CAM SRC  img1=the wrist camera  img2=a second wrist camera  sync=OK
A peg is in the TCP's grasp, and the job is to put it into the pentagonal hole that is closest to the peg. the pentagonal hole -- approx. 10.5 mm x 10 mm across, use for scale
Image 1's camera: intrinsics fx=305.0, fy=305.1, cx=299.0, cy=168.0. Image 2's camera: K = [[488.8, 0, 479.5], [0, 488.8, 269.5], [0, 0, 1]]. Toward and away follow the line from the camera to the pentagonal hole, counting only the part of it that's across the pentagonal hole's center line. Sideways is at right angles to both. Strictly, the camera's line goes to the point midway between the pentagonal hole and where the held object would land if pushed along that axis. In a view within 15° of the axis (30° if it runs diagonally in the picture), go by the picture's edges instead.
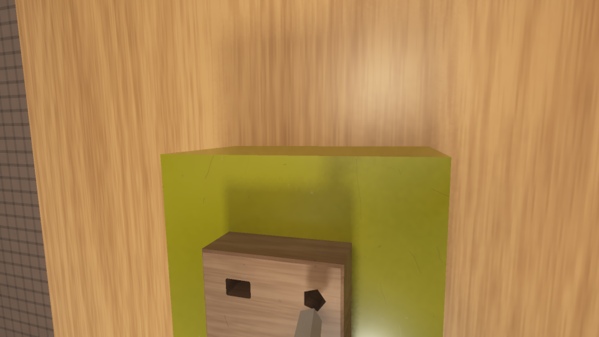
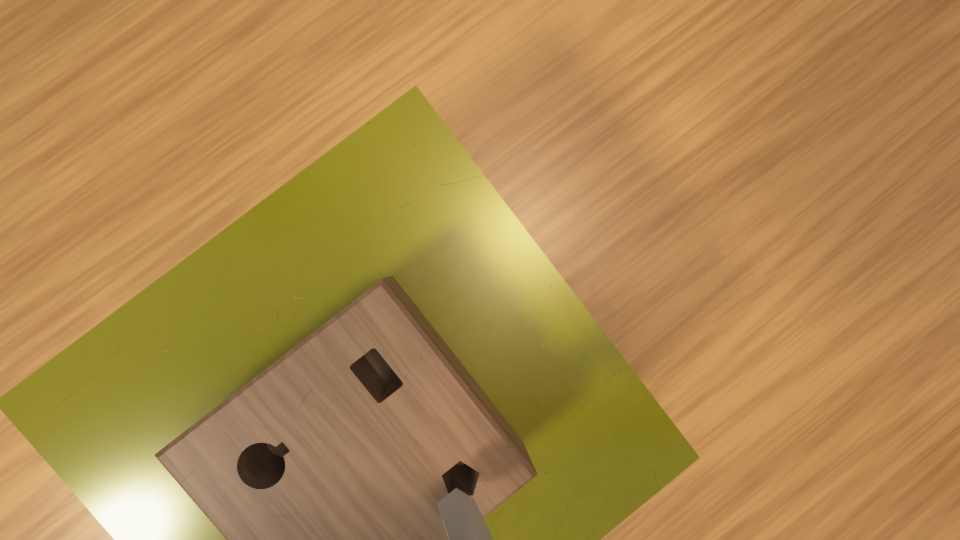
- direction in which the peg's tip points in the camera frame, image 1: [0.12, -0.02, 0.99]
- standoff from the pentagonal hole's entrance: 0.95 cm
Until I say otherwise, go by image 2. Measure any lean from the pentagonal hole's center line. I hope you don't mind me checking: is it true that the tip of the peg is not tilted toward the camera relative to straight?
No
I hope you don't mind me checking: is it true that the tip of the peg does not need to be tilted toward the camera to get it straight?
Yes
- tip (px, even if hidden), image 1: (309, 318)
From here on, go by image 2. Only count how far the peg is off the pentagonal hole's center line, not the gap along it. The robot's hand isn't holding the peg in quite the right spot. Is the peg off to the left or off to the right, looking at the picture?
It's off to the left.
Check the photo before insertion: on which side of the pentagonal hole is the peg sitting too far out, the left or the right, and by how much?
The left, 2.0 mm
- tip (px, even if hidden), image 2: (455, 505)
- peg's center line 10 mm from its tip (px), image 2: (464, 529)
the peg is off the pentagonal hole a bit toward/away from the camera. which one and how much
away, 2.1 mm
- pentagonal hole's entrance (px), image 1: (313, 299)
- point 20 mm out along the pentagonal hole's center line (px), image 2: (464, 518)
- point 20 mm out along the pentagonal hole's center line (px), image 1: (301, 327)
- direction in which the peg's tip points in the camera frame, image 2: [-0.27, -0.09, 0.96]
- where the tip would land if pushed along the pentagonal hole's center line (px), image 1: (315, 306)
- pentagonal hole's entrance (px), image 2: (460, 480)
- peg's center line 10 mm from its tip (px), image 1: (307, 331)
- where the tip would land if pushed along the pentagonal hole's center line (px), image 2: (454, 488)
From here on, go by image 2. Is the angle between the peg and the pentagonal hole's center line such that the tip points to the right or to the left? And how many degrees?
left, 11 degrees
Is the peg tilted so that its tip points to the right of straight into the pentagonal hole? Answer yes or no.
no
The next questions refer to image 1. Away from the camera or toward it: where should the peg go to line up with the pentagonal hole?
Toward it
